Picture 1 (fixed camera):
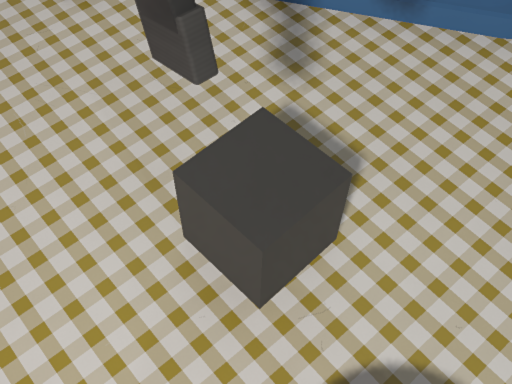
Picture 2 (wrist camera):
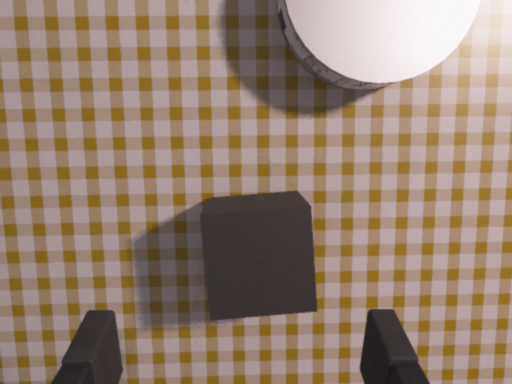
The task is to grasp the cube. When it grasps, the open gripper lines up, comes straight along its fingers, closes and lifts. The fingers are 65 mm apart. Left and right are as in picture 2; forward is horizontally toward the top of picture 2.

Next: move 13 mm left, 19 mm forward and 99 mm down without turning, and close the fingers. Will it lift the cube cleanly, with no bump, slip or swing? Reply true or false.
false
